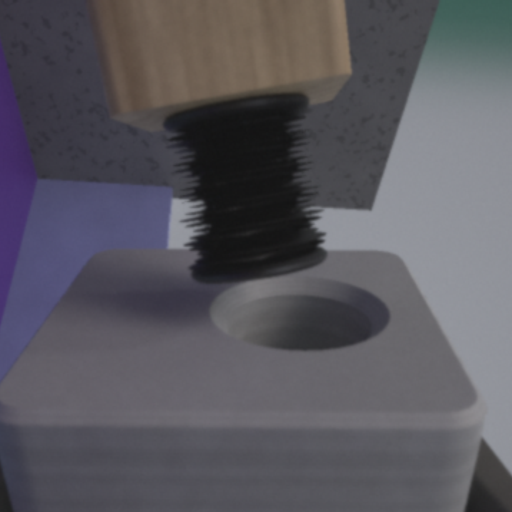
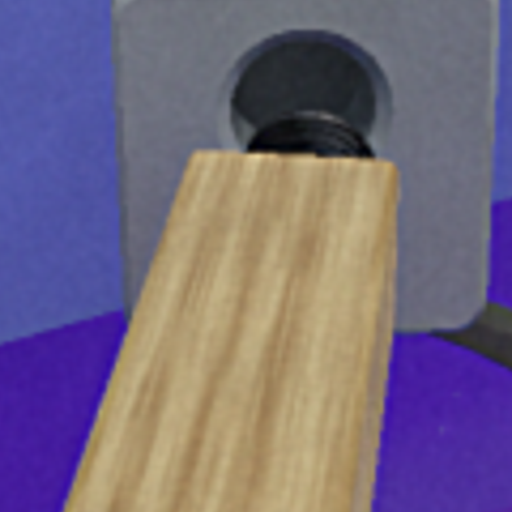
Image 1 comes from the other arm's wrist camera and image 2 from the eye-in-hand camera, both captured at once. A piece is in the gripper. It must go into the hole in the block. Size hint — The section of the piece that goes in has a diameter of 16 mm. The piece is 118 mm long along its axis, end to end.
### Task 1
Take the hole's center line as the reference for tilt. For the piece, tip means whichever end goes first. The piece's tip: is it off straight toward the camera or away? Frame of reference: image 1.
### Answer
Toward, by 12°.
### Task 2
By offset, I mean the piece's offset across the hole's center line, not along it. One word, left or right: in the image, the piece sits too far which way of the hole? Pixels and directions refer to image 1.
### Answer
left
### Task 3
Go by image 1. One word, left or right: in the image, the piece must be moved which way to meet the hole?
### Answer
right
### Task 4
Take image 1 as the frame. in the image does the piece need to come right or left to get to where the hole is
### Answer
right
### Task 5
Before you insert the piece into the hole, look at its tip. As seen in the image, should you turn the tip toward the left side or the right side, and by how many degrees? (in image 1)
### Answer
The left side, 10 degrees
